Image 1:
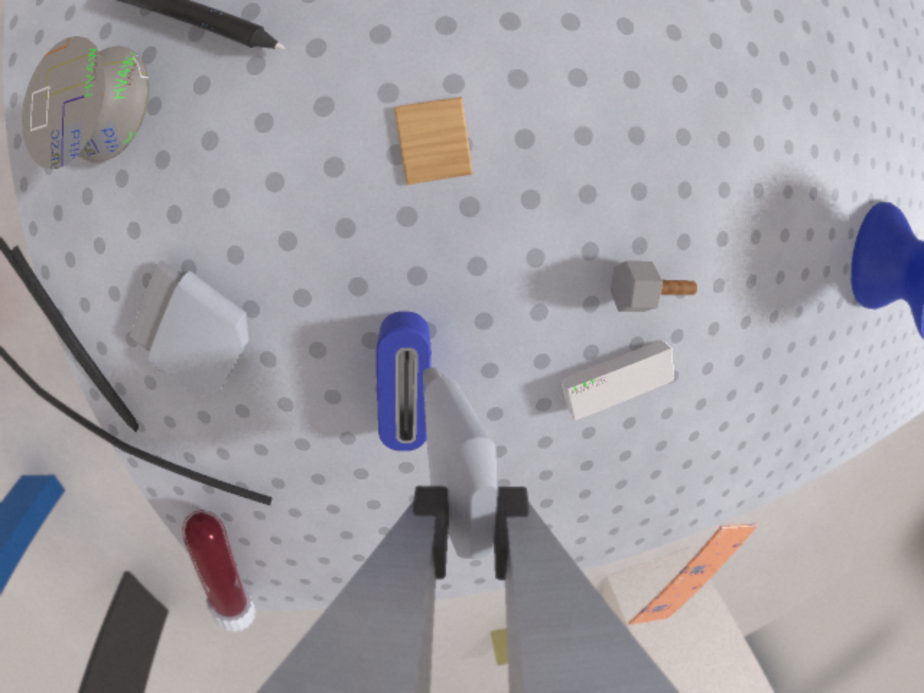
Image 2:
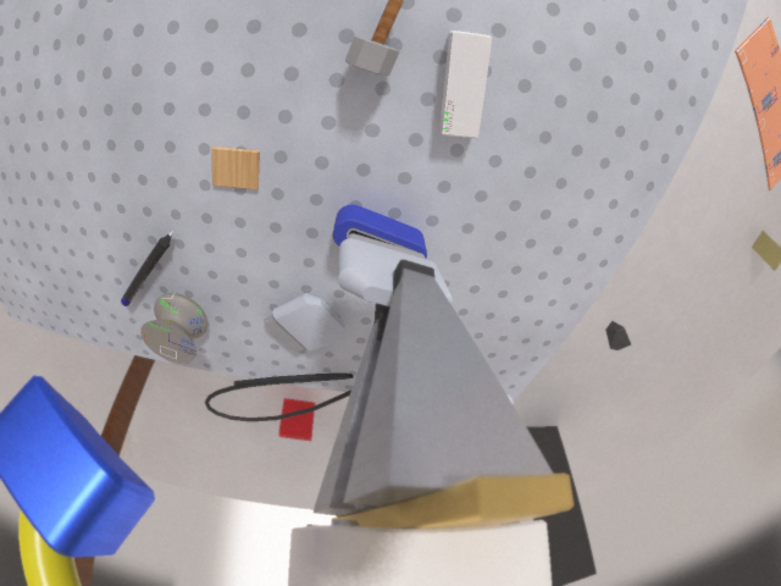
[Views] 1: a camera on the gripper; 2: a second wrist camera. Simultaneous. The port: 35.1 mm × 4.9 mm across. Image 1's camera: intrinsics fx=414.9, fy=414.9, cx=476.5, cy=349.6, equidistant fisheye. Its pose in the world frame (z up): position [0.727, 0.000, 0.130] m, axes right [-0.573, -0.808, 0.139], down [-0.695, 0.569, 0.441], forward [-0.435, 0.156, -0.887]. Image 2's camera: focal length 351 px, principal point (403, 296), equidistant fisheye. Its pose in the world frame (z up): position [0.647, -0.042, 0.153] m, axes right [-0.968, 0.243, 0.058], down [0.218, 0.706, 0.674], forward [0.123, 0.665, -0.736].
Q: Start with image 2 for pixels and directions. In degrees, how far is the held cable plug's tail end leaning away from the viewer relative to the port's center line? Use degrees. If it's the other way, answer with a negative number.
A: -11
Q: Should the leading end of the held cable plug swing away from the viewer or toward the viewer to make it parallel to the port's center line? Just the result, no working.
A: Toward
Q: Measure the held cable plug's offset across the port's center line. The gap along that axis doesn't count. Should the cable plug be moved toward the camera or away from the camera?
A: away from the camera
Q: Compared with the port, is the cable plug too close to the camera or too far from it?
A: Too close
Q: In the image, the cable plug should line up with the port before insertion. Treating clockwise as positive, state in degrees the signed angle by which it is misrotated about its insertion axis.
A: -4°
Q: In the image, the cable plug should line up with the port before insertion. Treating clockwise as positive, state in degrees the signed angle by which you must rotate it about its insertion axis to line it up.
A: +4°
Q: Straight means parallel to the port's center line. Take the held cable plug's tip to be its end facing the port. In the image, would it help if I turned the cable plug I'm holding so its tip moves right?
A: Yes
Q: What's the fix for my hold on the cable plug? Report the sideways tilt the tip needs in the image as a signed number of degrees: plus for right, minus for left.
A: 5°
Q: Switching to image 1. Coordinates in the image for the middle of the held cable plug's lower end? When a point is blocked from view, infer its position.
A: (432, 418)
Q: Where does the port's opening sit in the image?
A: (406, 398)
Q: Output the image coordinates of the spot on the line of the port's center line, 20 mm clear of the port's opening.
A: (406, 436)
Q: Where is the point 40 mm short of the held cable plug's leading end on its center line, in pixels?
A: (478, 517)
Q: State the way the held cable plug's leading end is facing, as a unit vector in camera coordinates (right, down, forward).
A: [-0.34, -0.43, 0.84]
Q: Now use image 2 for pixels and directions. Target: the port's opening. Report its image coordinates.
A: (383, 245)
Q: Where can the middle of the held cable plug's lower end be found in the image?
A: (386, 248)
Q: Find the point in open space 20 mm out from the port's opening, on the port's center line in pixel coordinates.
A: (384, 271)
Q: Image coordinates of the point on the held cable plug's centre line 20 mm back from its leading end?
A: (392, 269)
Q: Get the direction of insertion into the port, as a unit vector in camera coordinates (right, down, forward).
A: [-0.06, -0.67, 0.74]
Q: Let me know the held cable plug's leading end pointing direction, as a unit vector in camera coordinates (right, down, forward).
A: [-0.14, -0.52, 0.84]
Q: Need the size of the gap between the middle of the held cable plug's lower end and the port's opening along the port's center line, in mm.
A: 14 mm
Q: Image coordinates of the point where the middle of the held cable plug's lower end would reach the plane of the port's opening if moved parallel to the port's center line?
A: (386, 231)
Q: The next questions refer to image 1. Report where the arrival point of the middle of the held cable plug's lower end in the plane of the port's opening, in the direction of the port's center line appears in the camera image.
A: (430, 393)
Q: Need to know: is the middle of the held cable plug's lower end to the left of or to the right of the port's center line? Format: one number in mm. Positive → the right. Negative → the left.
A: 8
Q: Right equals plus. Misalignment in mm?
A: 8 mm
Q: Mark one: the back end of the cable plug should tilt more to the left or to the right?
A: left
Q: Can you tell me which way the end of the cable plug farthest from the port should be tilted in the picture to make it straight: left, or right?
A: Left
